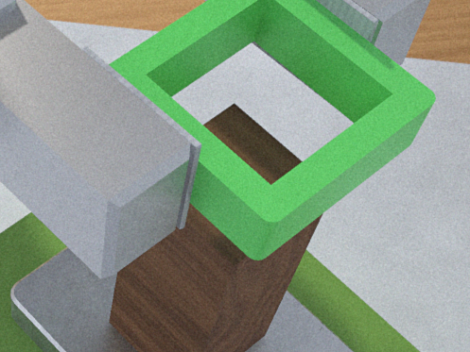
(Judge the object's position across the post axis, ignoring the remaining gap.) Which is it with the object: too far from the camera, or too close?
Too far from the camera, 0.7 mm.
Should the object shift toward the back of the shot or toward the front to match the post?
Toward the front
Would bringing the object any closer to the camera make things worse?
No
